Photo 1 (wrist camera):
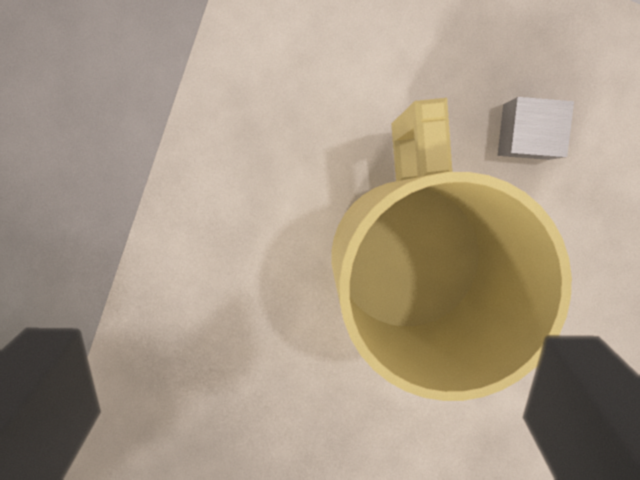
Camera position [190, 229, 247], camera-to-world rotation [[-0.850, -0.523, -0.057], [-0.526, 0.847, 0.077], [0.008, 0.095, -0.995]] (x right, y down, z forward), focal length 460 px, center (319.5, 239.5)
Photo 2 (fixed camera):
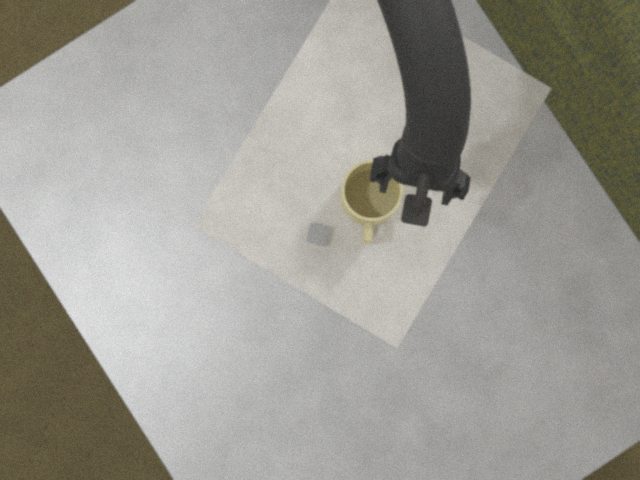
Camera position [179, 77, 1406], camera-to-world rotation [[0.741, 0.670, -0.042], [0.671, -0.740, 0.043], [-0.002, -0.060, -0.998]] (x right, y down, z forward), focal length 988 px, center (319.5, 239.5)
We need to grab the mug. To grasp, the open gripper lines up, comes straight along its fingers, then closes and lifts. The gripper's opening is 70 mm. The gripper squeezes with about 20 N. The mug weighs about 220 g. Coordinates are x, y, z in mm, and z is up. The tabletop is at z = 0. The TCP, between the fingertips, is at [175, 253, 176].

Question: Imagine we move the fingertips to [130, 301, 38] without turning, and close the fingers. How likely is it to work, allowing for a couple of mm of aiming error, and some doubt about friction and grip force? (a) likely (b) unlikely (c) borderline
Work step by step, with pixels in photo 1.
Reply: Open fingertips: [269, 391] and [417, 393]
Their height above the table: 38 mm
Way in: clear.
Between the pads: nothing. They close 12 mm to the side of it.
Answer: b

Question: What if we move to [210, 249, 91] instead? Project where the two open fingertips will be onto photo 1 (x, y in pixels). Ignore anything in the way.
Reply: [130, 215] and [337, 219]

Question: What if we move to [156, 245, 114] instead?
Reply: [266, 301] and [503, 304]
